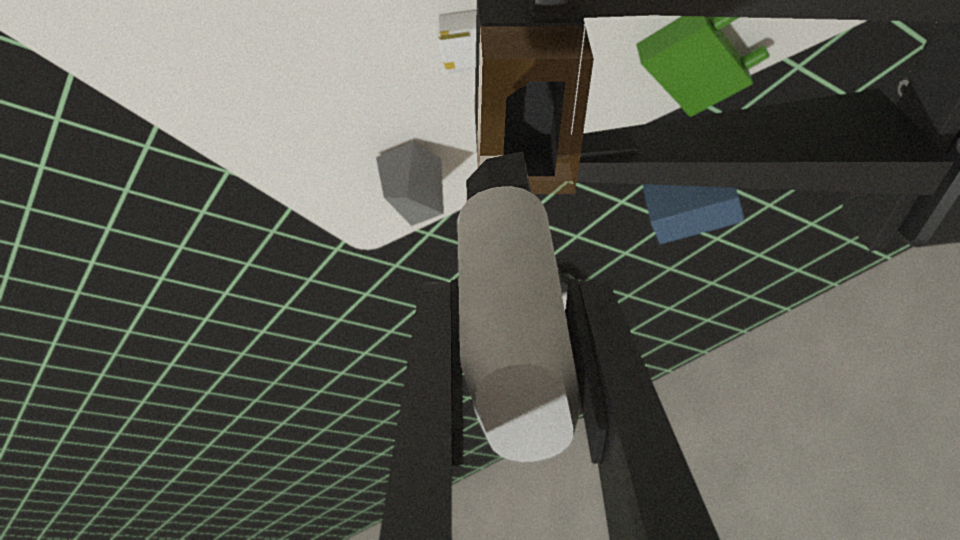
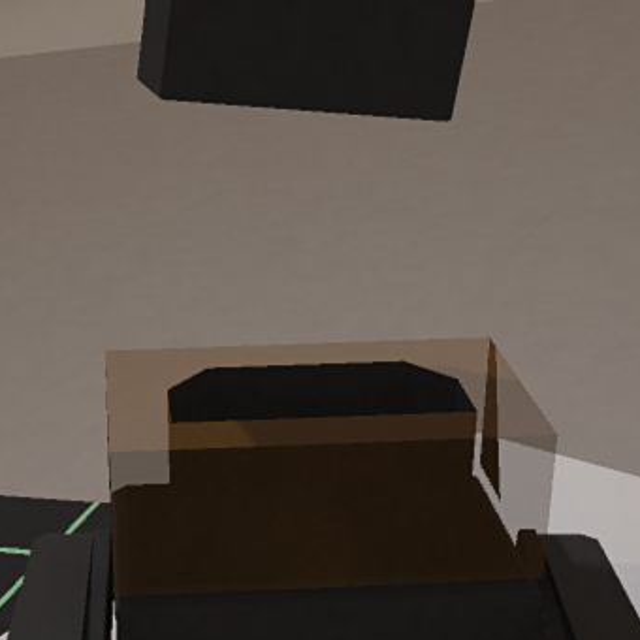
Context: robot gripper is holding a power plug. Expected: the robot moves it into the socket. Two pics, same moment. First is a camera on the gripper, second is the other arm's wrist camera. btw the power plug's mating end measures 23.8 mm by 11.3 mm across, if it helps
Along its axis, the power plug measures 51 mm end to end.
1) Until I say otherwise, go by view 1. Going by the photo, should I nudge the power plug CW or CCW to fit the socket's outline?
Nudge it 13° CW.
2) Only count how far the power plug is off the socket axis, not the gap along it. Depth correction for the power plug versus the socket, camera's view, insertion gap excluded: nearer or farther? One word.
nearer
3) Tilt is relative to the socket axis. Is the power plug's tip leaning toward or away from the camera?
It's leaning away from the camera.
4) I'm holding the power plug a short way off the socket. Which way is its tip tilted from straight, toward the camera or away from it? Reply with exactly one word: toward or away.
away
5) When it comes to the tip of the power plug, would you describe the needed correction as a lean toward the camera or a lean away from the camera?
Toward
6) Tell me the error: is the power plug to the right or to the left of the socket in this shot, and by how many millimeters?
To the left, 7.1 millimeters
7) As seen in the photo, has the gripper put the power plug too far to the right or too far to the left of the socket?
It has put it too far to the left.
